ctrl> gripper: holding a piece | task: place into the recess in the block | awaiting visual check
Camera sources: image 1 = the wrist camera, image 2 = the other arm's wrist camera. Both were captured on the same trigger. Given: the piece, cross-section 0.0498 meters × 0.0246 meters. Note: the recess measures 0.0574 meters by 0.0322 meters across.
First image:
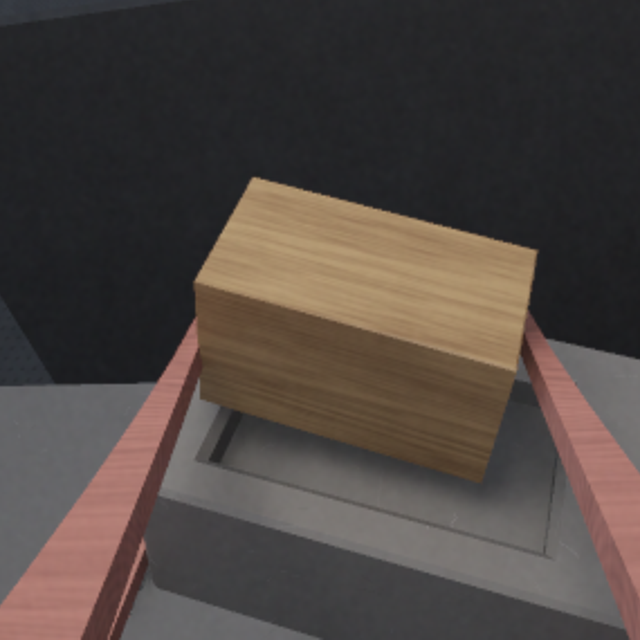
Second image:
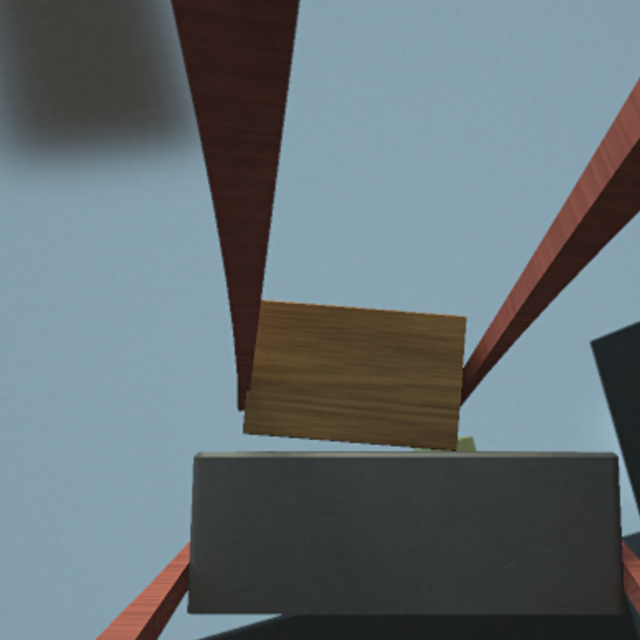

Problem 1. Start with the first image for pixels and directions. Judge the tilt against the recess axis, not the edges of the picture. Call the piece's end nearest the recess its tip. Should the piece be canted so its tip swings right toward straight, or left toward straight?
Right
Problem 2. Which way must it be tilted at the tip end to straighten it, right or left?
right
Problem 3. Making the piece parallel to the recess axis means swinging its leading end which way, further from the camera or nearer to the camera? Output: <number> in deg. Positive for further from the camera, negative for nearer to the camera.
-4
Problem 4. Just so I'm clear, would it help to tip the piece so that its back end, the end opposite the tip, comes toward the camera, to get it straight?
No
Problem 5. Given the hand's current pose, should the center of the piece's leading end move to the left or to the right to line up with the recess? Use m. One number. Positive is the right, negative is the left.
0.007
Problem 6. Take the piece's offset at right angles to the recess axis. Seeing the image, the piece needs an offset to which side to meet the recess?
The right
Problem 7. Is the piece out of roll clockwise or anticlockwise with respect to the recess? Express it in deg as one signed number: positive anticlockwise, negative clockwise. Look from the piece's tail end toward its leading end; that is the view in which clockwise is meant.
1
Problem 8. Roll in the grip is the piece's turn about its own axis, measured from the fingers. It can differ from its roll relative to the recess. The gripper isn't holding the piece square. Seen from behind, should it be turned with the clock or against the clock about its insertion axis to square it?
It should be turned against the clock.
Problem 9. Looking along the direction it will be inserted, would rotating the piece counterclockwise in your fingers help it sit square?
Yes
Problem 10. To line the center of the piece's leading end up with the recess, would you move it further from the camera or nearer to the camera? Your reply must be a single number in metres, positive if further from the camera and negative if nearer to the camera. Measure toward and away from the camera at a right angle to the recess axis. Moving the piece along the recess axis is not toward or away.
-0.005
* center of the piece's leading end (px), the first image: (357, 382)
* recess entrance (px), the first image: (395, 418)
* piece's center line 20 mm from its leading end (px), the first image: (366, 311)
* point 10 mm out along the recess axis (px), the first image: (397, 381)
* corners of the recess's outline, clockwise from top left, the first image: (275, 316), (567, 385), (547, 547), (207, 454)
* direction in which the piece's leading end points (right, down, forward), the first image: [-0.09, 0.78, 0.62]
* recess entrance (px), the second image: (385, 451)
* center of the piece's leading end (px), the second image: (353, 440)
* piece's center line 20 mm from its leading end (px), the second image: (360, 361)
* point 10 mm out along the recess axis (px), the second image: (385, 410)
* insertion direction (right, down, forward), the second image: [0.00, 0.99, -0.13]
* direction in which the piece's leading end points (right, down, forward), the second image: [-0.08, 0.99, -0.08]
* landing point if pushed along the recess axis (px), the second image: (353, 451)
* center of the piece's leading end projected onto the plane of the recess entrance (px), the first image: (356, 391)
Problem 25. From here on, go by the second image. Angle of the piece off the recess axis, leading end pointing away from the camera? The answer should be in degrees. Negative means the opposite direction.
3
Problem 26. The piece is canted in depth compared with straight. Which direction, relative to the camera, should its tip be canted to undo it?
Toward the camera
